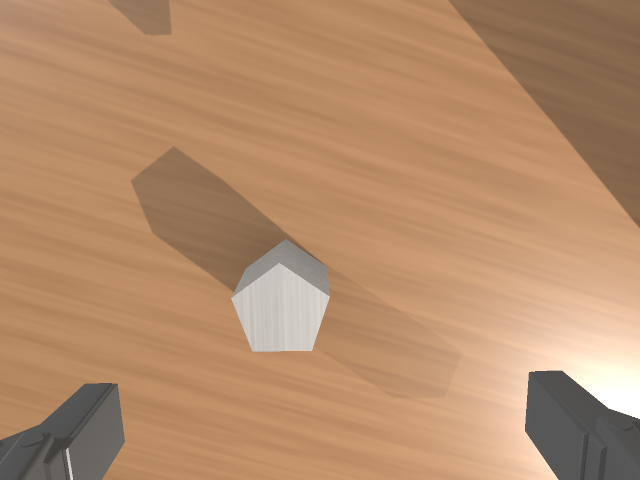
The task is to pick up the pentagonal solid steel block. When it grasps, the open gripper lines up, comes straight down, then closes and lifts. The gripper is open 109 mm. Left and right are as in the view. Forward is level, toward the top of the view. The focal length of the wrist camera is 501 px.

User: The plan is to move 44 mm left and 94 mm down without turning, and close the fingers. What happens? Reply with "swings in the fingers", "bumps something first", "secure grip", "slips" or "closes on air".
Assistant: secure grip

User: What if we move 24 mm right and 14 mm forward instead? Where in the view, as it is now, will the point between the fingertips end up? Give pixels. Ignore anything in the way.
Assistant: (414, 358)

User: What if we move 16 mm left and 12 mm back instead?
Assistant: (264, 445)
